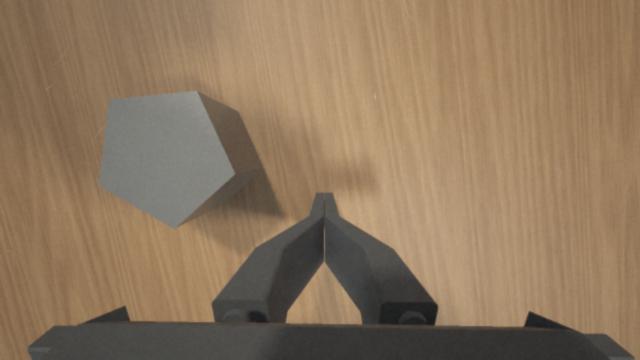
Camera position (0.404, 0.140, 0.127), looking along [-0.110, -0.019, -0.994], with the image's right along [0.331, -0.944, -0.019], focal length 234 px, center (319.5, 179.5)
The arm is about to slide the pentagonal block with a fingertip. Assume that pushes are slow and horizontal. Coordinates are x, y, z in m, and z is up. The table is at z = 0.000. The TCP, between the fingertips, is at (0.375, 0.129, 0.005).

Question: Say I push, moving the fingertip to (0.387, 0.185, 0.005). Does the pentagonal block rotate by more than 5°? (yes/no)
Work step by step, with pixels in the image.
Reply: The push goes from (324, 212) to (231, 156).
In the image, it goes mostly left.
The center of mass is at (193, 156). Projected to the push's height, it's at (209, 156).
The push's line passes above the center of mass.
Pushing left, above the center of mass, turns it counterclockwise.
Answer: yes

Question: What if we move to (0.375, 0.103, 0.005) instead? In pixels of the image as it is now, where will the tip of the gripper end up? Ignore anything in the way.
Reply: (371, 229)
